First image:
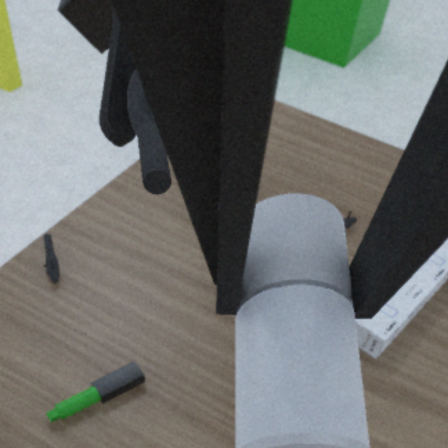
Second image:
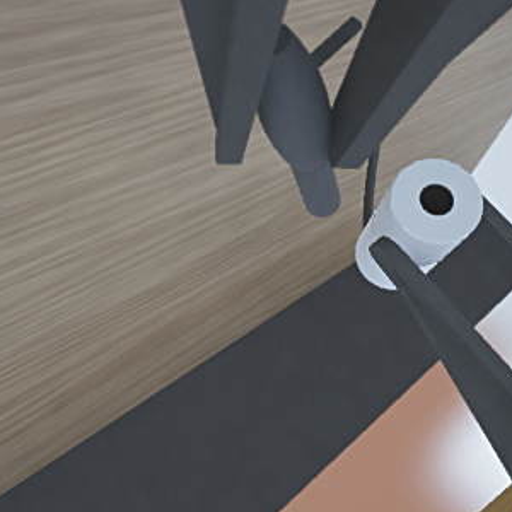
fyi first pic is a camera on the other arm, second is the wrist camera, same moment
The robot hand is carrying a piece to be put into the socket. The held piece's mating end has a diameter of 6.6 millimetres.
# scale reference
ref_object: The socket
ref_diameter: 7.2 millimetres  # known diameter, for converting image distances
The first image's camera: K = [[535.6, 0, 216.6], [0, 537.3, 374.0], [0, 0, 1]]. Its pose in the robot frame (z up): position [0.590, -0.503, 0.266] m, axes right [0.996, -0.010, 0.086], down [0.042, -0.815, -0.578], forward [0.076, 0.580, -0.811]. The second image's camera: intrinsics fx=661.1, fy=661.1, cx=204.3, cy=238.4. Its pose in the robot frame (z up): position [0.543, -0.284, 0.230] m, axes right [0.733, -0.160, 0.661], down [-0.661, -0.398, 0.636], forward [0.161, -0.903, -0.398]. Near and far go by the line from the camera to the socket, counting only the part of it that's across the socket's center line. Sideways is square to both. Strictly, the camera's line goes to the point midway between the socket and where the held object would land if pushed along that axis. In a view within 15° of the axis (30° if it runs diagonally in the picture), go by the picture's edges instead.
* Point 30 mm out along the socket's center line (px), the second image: (485, 140)
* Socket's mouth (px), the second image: (436, 199)
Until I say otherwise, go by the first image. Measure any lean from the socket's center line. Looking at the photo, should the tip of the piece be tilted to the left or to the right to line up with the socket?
To the left.
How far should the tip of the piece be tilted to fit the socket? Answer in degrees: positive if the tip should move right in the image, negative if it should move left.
-10°
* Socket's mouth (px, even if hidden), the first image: (289, 231)
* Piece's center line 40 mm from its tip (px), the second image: (288, 90)
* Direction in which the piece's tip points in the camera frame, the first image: [0.15, 0.80, -0.58]
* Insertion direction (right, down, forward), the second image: [0.04, 0.30, 0.95]
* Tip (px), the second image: (322, 201)
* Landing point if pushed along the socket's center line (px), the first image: (150, 264)
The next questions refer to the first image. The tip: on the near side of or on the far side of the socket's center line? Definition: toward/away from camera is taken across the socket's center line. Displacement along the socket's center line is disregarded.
Far side
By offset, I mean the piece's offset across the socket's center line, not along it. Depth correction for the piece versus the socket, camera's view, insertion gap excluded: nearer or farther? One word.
nearer
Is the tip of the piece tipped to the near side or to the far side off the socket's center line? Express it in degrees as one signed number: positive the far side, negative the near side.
-10
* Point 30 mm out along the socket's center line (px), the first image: (283, 123)
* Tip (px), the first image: (157, 182)
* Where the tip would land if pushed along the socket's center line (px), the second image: (309, 238)
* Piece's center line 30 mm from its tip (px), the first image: (147, 114)
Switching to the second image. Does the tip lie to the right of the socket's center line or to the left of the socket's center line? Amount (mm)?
Left, 19.1 mm
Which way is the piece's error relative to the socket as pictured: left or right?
Left
